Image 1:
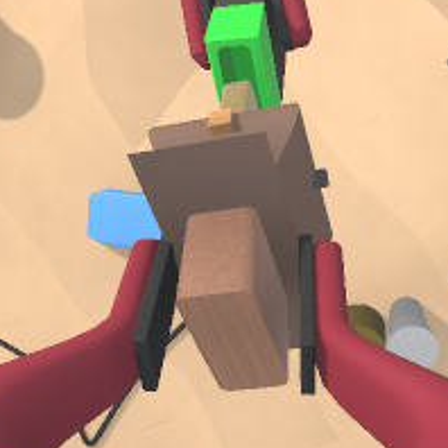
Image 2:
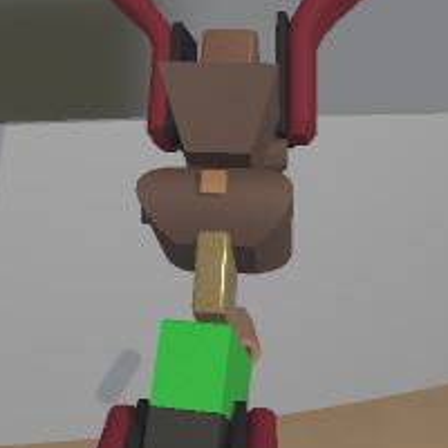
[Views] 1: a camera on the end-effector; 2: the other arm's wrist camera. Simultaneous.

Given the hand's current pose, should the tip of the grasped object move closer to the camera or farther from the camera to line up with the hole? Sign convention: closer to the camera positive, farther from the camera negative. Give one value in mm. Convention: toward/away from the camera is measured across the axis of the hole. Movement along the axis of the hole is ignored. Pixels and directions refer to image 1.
+3.9

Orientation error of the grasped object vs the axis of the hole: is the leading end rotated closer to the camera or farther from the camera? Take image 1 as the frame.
Farther

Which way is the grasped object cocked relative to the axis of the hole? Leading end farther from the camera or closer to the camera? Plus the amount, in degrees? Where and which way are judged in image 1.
Farther, 1.6 deg

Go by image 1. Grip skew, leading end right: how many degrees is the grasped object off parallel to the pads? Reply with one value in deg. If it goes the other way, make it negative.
-0.9

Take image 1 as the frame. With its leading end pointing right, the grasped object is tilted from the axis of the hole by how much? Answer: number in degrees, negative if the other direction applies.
-2.6

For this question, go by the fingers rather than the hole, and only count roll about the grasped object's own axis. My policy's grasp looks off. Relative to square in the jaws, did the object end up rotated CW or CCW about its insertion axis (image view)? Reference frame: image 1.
CCW

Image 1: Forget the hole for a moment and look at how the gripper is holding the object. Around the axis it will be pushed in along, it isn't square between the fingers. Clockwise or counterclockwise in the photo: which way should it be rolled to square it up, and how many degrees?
clockwise, 11.2 degrees

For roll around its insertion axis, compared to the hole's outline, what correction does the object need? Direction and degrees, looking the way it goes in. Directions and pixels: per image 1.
Clockwise 4.4°

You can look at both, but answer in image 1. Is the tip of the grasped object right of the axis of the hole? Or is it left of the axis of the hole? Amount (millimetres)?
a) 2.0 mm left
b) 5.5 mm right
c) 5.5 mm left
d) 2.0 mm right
d
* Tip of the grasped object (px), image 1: (249, 123)
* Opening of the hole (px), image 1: (242, 93)
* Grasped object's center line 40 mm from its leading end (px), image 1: (237, 296)
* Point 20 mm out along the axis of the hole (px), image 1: (229, 166)
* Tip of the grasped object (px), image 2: (214, 326)
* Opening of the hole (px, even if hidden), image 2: (211, 340)
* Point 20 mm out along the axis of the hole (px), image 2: (227, 215)
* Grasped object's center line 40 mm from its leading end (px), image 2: (230, 102)
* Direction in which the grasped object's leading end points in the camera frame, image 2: [-0.05, 0.90, -0.44]
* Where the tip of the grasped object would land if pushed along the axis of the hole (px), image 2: (211, 346)
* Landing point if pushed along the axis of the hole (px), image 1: (250, 112)

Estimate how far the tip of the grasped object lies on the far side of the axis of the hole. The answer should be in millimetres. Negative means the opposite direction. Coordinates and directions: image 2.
+4.4

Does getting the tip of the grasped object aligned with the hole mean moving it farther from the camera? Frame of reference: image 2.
No
